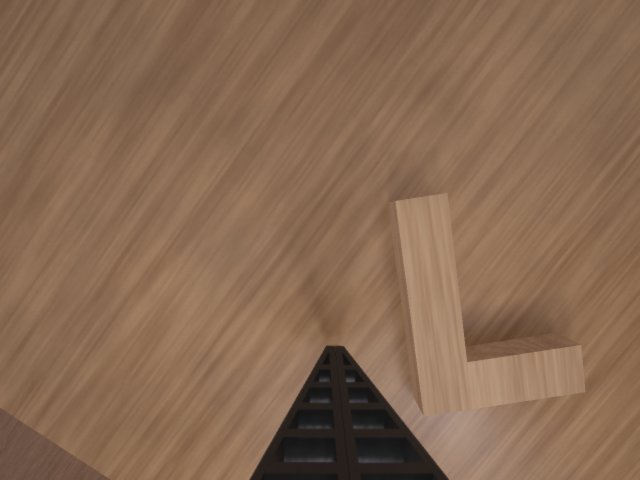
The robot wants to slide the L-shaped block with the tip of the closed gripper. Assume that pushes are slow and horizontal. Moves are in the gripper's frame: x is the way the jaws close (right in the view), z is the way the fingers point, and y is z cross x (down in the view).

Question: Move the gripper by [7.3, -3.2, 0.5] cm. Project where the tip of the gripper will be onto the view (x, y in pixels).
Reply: [464, 300]

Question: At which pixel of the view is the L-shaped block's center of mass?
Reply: [459, 326]

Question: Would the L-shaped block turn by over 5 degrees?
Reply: Yes.

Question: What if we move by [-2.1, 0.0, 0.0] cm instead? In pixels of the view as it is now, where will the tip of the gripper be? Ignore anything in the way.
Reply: [297, 355]

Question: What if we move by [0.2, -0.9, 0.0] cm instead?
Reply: [339, 342]
